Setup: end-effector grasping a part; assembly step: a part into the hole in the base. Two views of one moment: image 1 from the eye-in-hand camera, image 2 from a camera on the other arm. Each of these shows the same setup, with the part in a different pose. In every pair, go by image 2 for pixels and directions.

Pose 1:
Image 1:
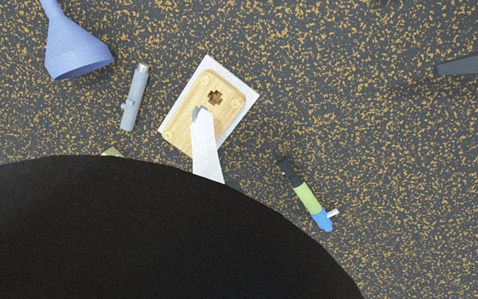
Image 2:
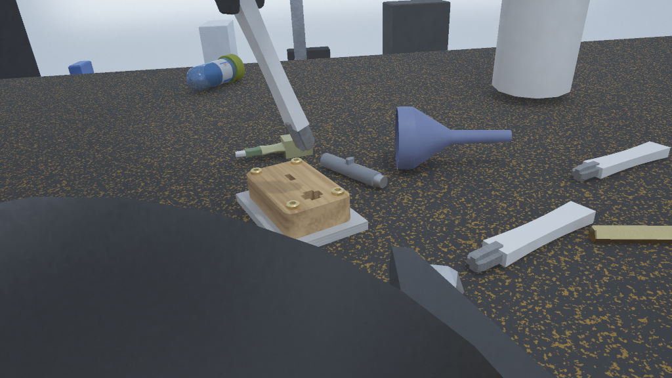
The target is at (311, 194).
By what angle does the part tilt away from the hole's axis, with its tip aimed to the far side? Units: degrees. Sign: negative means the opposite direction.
9

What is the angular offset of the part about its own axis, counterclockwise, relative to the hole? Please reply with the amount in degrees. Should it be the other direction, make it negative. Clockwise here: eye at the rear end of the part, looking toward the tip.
2

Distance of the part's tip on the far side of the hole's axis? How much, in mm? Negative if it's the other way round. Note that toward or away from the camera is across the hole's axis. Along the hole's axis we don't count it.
5.2

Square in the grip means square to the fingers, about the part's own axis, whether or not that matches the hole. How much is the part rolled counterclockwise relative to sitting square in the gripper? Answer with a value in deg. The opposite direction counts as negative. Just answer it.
-32
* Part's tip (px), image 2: (307, 147)
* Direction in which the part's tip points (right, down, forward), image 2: [0.33, 0.76, 0.56]

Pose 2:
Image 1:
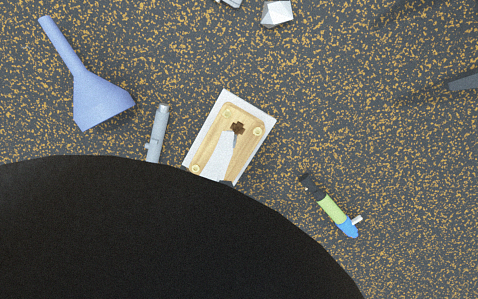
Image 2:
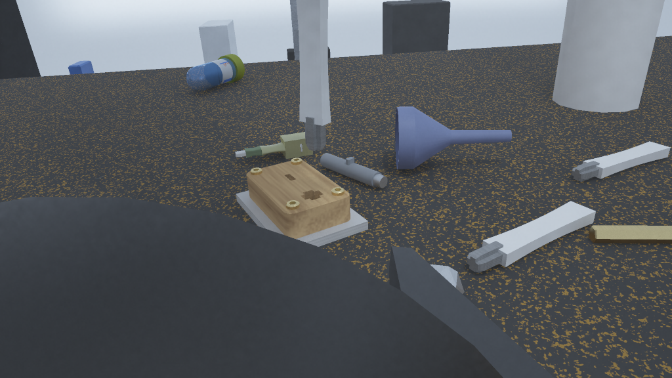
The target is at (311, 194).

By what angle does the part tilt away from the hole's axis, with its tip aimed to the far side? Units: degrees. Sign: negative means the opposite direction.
-1

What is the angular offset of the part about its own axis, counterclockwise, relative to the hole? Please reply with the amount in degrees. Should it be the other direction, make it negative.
27

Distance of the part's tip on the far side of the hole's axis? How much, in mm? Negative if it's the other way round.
2.0

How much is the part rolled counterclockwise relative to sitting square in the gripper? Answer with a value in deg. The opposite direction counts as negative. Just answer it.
0
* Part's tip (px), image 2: (315, 148)
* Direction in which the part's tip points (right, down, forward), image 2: [0.00, 0.91, 0.42]

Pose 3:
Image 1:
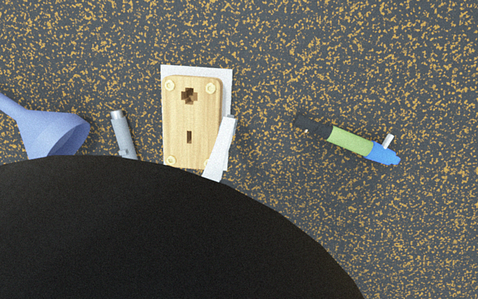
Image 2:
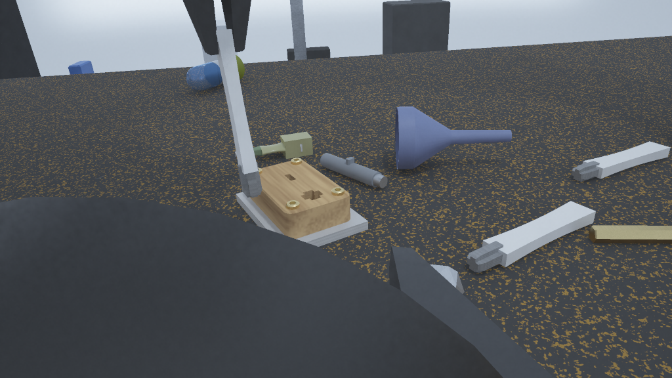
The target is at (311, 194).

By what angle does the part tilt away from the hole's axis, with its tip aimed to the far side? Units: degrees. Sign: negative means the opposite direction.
-8

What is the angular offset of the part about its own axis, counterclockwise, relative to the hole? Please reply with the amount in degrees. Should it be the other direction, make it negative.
-7

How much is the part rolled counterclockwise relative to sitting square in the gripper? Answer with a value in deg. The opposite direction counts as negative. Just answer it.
-7
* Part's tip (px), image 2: (253, 195)
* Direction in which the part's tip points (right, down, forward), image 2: [0.12, 0.94, 0.31]
